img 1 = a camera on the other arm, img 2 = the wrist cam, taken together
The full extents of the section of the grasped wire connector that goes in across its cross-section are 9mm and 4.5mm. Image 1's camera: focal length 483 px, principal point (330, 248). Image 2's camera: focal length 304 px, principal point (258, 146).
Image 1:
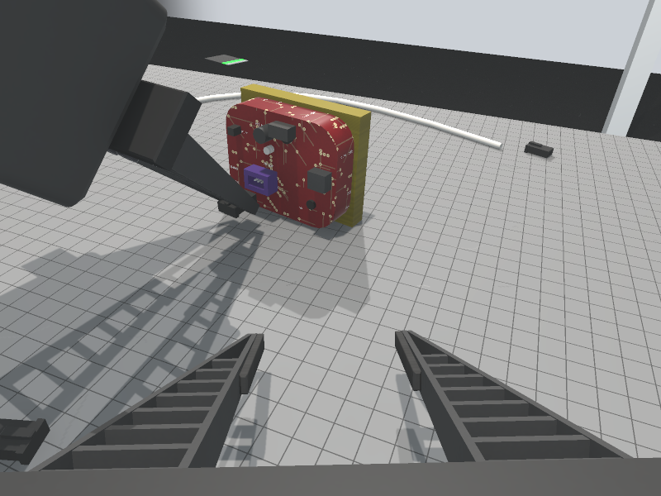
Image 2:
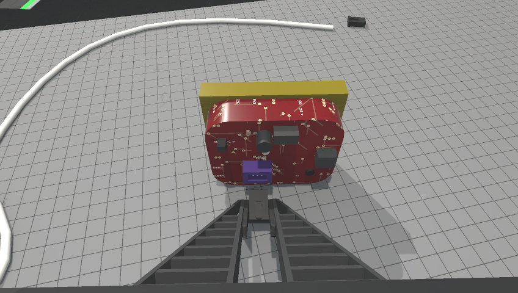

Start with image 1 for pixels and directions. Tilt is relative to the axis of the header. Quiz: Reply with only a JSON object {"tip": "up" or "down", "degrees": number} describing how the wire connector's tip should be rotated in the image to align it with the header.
{"tip": "down", "degrees": 4}
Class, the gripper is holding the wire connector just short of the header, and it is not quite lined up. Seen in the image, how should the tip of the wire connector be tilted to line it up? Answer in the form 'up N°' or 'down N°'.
down 4°
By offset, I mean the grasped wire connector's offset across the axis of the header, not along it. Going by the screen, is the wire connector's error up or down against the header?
The error is down on the screen.
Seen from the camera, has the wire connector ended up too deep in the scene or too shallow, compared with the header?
Too deep
